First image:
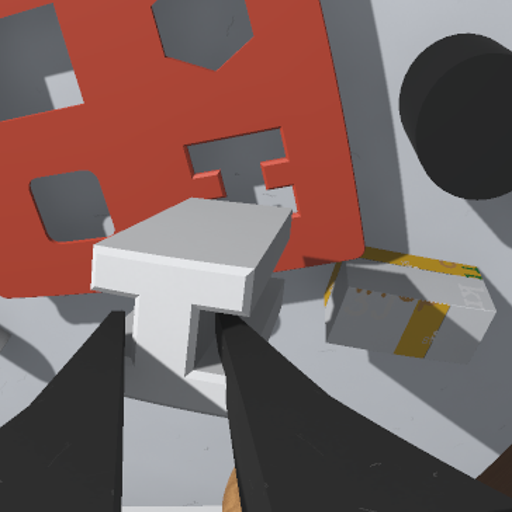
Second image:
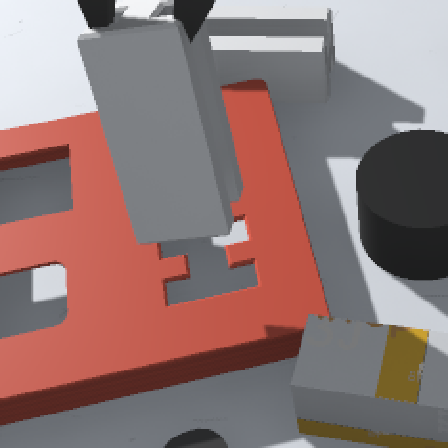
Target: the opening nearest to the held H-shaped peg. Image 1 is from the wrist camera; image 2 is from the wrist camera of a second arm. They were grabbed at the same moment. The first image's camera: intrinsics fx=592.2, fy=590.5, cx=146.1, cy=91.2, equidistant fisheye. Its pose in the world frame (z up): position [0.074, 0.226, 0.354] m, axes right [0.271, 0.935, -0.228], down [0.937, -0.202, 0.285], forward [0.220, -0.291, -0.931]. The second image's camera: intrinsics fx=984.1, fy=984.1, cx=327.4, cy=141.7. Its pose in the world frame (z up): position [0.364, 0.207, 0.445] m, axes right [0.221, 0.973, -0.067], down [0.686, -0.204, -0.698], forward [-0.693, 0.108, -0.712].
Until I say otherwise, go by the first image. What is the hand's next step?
Tilt the held H-shaped peg's back end 9° right and 18° away from the camera, pivoting on its leading end. Roll it 15° counterclockwise, as seen from its back end. Shift the held H-shaped peg 2.2 mm left and 7.2 mm toward the camera. Then push it straight in.
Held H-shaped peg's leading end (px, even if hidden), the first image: (237, 252)
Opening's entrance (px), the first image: (242, 181)
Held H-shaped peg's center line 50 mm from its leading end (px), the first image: (190, 305)
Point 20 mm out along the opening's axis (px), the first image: (237, 210)
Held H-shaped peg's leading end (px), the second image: (193, 217)
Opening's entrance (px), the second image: (207, 259)
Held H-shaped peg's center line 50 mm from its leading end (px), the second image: (154, 70)
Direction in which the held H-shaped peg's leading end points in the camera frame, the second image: [0.16, 0.88, 0.44]
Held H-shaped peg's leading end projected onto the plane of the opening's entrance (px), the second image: (208, 276)
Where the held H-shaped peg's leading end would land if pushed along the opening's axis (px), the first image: (246, 202)
